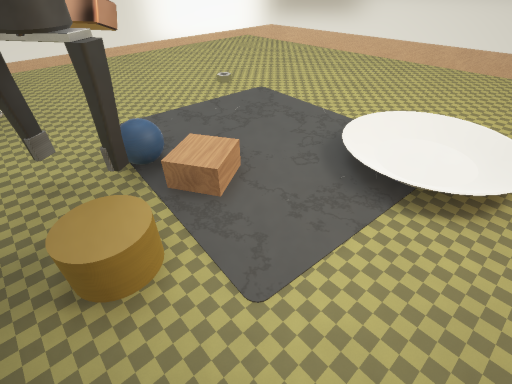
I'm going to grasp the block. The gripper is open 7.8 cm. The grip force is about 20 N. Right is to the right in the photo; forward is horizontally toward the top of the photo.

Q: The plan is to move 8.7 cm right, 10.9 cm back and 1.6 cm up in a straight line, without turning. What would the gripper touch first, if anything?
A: The cylinder
